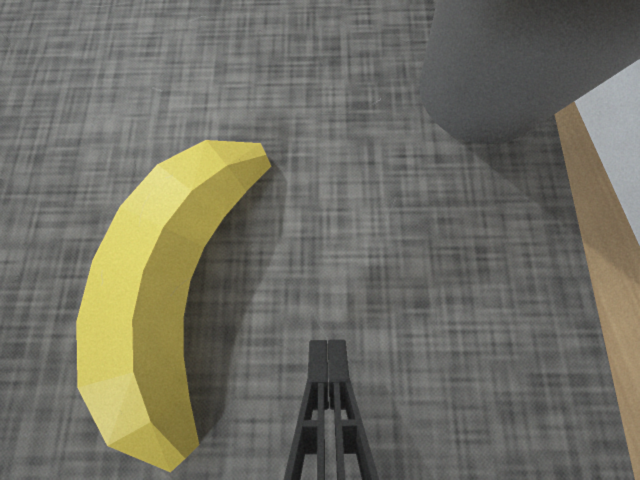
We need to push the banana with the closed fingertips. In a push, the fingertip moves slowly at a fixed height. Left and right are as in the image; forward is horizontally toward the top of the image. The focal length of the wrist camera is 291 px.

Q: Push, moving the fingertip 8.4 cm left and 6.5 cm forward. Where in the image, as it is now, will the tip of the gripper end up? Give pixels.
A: [123, 184]

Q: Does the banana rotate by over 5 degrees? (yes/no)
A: yes

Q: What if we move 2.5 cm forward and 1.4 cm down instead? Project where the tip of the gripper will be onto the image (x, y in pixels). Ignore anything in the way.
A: [327, 286]

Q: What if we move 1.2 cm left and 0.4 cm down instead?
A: [293, 351]
